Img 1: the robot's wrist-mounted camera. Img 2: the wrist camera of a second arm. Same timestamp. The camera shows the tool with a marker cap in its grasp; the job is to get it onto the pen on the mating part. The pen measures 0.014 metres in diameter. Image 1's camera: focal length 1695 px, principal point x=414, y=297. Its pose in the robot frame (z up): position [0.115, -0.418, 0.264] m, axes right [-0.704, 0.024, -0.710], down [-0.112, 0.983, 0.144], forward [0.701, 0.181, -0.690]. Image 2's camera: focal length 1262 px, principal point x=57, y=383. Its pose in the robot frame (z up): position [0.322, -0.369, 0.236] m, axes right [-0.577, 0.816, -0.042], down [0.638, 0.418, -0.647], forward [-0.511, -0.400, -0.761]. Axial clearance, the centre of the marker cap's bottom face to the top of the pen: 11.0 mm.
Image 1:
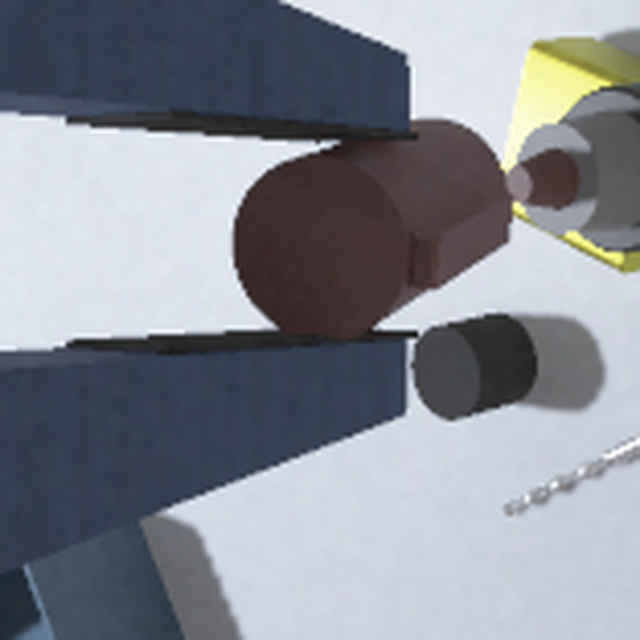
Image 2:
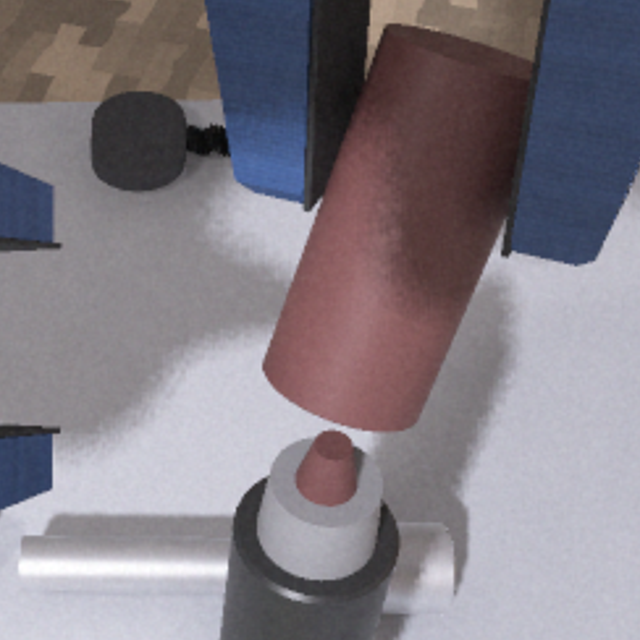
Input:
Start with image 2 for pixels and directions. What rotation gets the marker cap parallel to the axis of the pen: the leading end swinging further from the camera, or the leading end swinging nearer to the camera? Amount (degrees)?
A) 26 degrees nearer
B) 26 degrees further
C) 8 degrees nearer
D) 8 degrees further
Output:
B
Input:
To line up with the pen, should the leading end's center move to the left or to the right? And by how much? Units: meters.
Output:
Right, 0.0005 m
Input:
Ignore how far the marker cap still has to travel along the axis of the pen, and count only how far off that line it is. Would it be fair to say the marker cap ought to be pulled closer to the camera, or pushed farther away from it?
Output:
pushed
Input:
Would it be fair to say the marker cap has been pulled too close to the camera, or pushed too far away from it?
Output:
pulled
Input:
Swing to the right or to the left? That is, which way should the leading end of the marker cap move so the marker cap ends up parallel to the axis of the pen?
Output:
Right
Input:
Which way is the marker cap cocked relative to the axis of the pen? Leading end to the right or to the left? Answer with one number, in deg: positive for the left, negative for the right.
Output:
+9
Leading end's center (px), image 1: x=434, y=194
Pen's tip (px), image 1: x=516, y=184
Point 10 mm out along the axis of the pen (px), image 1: x=453, y=194
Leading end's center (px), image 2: x=339, y=391
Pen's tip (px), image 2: x=333, y=445
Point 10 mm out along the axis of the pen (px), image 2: x=345, y=385
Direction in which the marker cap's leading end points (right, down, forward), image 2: [-0.24, 0.86, 0.44]
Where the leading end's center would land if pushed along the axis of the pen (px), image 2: x=326, y=456
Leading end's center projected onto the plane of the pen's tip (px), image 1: x=504, y=184
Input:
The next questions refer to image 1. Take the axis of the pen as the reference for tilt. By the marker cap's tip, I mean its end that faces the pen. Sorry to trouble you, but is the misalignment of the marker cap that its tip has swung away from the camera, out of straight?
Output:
Yes
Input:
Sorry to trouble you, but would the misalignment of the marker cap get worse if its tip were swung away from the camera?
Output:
Yes
